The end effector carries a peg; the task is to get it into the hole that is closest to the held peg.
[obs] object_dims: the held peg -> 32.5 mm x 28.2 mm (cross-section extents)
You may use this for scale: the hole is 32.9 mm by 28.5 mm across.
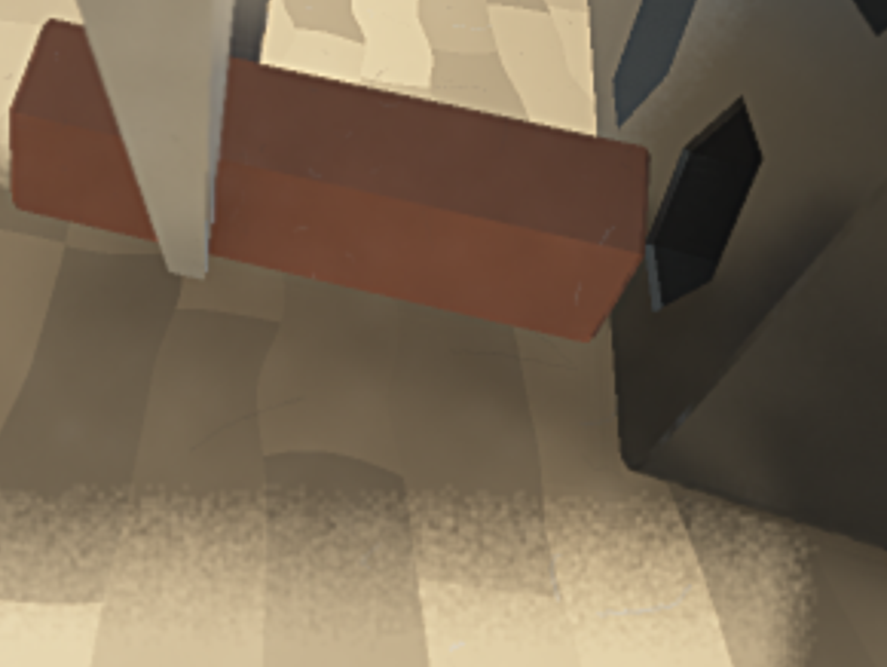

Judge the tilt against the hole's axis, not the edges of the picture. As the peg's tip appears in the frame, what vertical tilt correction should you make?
Tip tilted down
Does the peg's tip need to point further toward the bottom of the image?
Yes
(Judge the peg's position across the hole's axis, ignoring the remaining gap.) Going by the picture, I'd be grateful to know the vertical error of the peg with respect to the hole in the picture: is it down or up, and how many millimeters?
Down, 9 mm
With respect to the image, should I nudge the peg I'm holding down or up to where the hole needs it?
up
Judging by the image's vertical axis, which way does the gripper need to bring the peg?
Up
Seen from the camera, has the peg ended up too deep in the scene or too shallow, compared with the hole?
Too shallow
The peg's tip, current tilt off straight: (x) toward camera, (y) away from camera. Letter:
y
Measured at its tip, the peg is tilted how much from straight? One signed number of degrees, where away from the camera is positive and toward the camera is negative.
+4.4°
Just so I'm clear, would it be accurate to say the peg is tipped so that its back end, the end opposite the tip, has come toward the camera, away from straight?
Yes
